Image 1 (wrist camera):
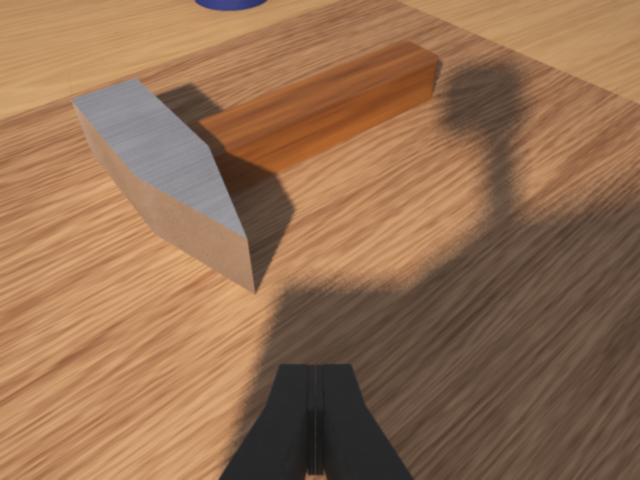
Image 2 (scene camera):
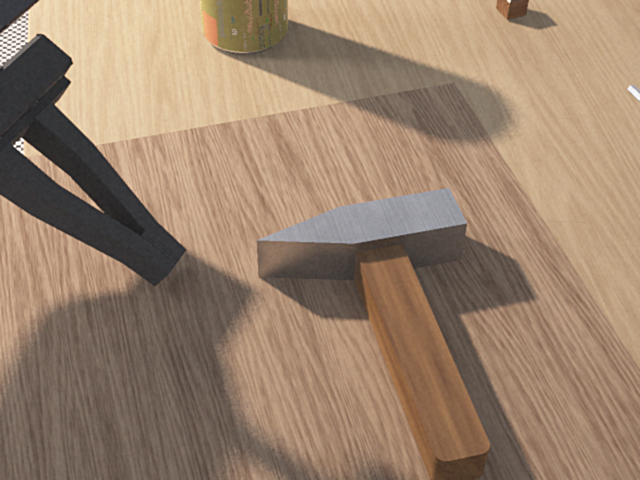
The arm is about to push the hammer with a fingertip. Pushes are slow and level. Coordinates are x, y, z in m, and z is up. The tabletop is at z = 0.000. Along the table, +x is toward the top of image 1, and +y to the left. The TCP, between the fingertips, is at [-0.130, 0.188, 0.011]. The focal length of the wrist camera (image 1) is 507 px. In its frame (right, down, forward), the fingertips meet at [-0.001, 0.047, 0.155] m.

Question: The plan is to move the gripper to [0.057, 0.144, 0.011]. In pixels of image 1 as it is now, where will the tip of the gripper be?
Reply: [395, 80]

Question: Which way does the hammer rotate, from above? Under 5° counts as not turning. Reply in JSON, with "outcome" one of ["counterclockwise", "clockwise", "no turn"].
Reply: {"outcome": "counterclockwise"}

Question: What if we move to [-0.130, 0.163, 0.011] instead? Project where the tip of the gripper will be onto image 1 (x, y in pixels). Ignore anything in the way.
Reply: [398, 393]

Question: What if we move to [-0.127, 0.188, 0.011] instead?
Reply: [315, 384]

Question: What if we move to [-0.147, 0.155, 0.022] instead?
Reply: [440, 434]

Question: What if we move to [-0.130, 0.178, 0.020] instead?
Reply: [348, 377]
